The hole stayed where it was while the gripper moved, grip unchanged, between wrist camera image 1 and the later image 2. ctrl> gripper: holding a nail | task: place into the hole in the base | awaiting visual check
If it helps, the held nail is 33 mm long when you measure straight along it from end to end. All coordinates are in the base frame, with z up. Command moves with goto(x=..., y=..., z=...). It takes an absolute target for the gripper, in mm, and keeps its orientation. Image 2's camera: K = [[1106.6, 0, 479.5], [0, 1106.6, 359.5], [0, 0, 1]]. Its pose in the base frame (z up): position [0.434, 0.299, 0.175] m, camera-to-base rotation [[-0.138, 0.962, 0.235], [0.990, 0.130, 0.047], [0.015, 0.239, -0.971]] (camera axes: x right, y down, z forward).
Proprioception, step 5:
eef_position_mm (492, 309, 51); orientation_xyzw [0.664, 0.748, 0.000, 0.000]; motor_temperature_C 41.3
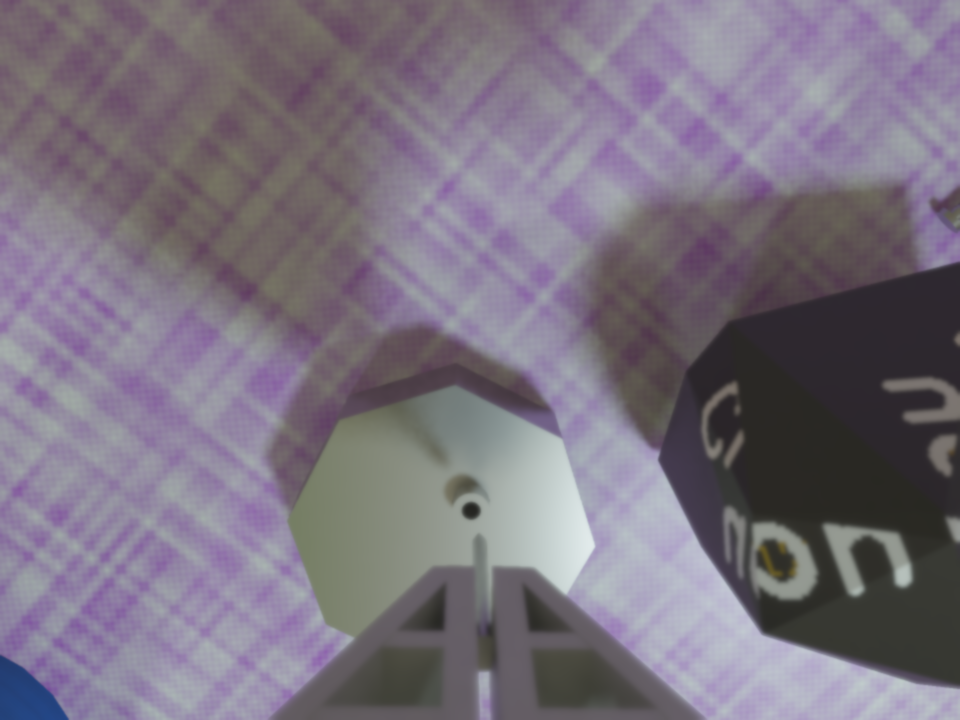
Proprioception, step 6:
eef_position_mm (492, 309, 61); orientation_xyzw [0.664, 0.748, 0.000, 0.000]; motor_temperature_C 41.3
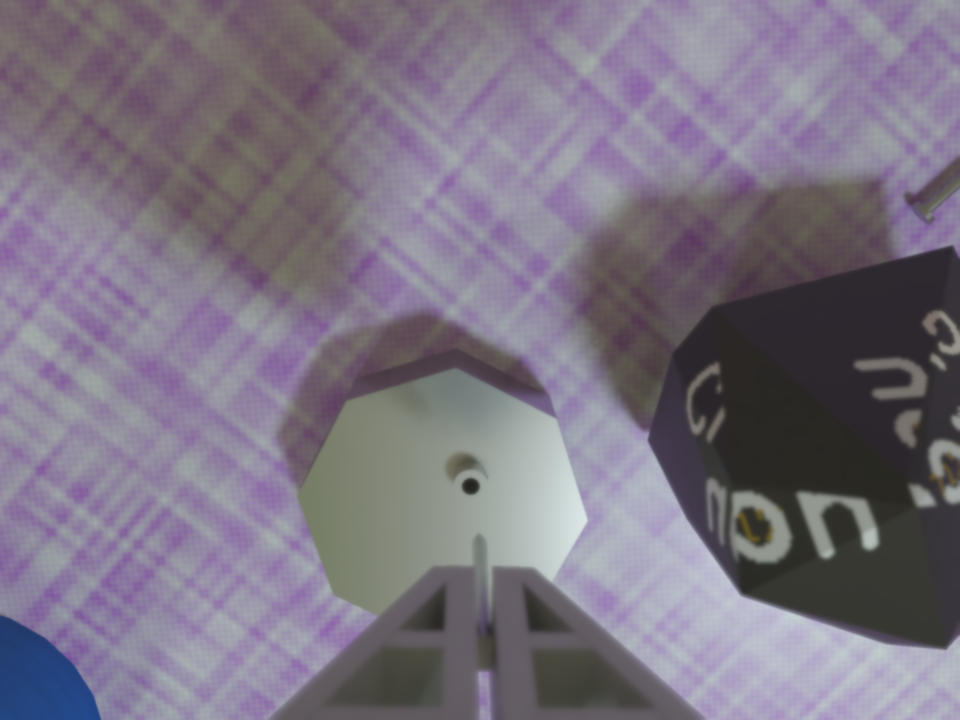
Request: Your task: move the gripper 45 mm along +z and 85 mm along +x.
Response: goto(x=577, y=309, z=106)
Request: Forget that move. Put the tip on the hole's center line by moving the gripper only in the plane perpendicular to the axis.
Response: goto(x=492, y=308, z=61)
